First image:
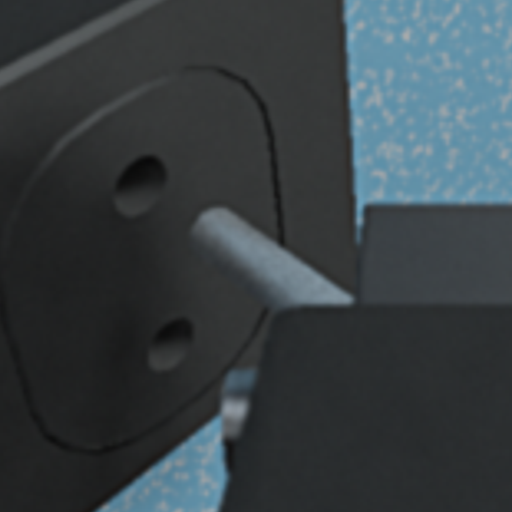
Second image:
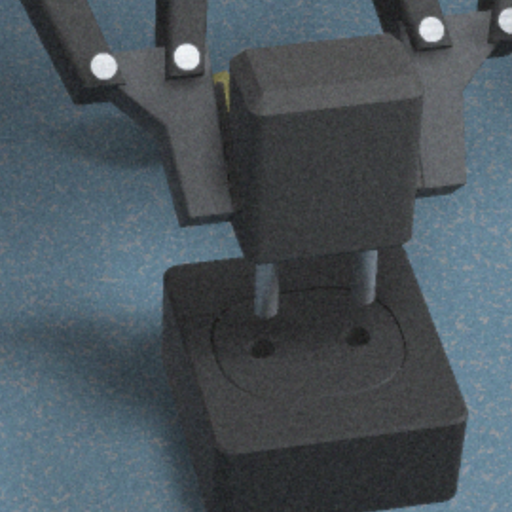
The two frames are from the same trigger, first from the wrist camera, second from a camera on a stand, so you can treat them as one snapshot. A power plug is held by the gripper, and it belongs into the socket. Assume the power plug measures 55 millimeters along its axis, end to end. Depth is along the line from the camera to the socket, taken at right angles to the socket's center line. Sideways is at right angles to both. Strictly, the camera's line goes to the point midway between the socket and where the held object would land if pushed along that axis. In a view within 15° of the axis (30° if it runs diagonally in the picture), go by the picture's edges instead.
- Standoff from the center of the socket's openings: 8.9 mm
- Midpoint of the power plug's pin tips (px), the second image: (314,306)
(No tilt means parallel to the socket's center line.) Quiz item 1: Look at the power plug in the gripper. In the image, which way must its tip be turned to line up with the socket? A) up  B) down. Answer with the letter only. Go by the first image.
B
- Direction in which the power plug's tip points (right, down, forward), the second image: [-0.03, 0.70, 0.71]
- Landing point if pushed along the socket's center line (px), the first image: (150,266)
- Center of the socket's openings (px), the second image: (308,342)
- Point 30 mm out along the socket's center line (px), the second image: (318,224)
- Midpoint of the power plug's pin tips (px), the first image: (220,313)
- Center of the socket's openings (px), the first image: (156,269)
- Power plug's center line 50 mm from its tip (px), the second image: (326,85)
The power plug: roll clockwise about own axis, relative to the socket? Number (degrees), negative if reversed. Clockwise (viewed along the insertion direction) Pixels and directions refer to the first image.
0
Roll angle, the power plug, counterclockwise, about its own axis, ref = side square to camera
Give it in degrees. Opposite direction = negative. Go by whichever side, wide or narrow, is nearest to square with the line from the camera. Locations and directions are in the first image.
-29
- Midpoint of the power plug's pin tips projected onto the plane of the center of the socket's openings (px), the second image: (311,340)
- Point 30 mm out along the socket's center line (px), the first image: (414,440)
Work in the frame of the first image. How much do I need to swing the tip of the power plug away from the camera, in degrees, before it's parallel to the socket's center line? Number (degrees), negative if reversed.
-2
